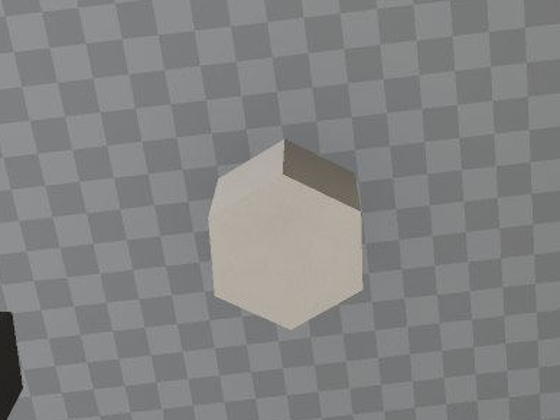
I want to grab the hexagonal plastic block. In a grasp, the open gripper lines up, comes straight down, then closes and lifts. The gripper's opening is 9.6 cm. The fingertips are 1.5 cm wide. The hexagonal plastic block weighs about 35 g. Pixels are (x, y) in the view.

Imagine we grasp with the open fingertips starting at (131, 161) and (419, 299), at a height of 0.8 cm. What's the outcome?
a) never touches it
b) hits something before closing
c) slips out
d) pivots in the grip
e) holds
e
